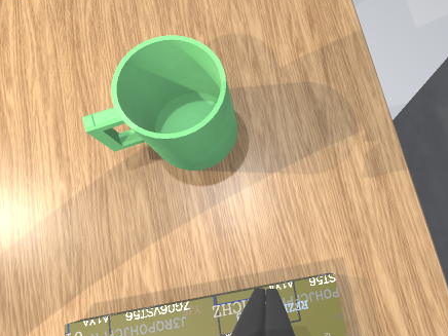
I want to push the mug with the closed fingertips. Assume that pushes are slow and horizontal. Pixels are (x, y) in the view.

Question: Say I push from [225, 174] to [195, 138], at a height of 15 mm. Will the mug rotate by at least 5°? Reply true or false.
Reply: false
